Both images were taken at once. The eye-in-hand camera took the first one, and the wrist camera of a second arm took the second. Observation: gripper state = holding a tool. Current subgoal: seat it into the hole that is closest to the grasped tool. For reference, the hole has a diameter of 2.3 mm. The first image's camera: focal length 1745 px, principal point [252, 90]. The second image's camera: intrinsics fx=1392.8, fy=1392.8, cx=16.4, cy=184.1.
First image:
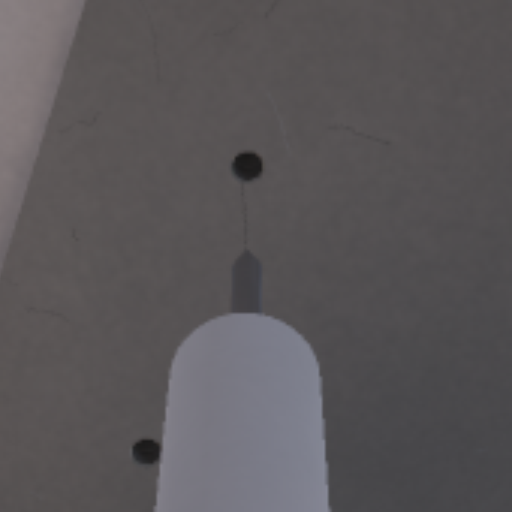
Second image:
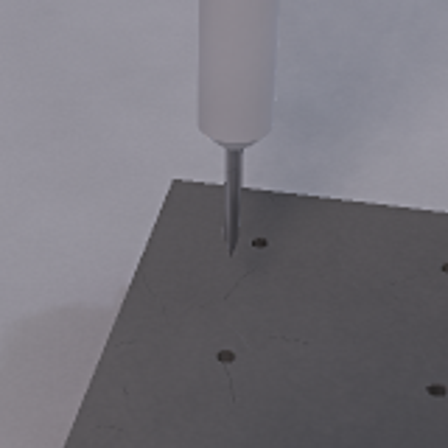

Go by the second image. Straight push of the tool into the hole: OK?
Yes. It's lined up and straight, so slide it straight in.
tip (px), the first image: [247, 252]
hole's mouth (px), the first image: [247, 167]
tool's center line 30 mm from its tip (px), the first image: [242, 497]
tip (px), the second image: [230, 255]
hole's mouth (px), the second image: [226, 356]
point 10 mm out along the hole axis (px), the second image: [228, 291]
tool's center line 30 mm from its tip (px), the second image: [238, 24]
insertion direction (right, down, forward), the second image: [0.05, 0.84, 0.54]
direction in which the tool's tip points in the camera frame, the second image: [0.05, 0.84, 0.54]
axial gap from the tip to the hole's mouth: 0.0153 m
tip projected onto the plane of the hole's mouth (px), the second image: [226, 356]
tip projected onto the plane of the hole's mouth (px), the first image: [248, 168]
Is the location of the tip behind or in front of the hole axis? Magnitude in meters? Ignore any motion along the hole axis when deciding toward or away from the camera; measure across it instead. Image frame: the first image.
behind, 0.0001 m
